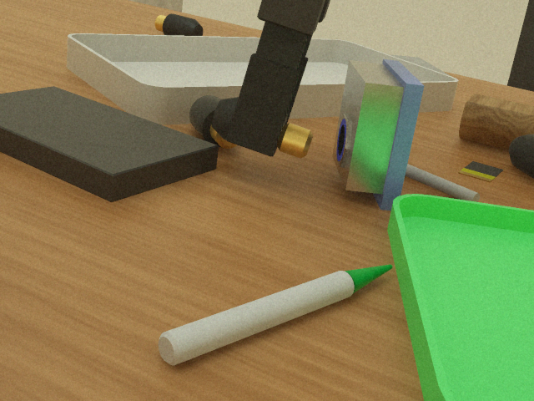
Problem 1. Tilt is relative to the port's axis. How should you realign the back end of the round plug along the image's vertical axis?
Tilt it down
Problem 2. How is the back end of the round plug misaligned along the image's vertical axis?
Tilted up
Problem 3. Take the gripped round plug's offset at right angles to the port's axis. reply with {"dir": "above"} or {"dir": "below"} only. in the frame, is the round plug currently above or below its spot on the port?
{"dir": "below"}
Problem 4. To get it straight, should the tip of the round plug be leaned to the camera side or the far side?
Lean it 9° to the far side.
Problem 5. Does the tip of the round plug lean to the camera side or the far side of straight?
It leans to the camera side, by 9°.
